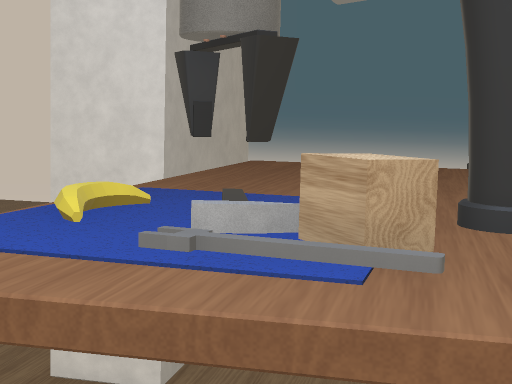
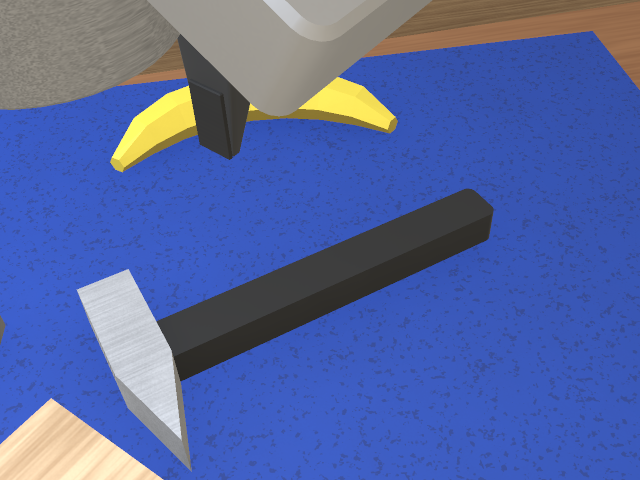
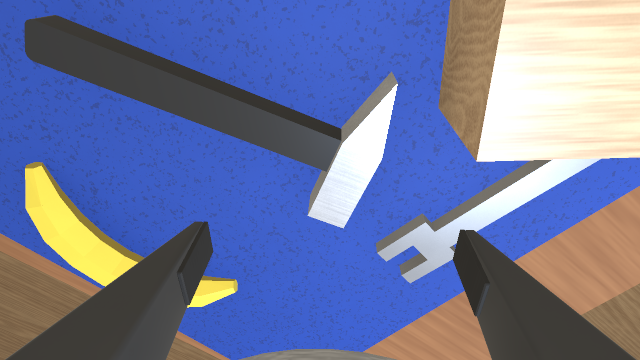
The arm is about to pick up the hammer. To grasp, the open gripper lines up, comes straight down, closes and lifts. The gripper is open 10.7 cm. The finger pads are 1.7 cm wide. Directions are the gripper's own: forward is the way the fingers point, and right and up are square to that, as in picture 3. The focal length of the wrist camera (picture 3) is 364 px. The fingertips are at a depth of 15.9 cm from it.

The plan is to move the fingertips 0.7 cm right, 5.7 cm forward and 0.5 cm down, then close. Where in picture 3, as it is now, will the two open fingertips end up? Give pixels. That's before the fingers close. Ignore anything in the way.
(253, 181) and (438, 186)

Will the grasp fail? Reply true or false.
false

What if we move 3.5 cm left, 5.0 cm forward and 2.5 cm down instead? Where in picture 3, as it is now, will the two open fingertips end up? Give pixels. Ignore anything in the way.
(184, 213) and (363, 218)

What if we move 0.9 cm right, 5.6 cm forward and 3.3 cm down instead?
(260, 220) and (434, 225)

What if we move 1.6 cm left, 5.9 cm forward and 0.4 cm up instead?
(213, 165) and (399, 170)

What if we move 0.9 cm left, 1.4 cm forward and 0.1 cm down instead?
(201, 219) and (428, 225)
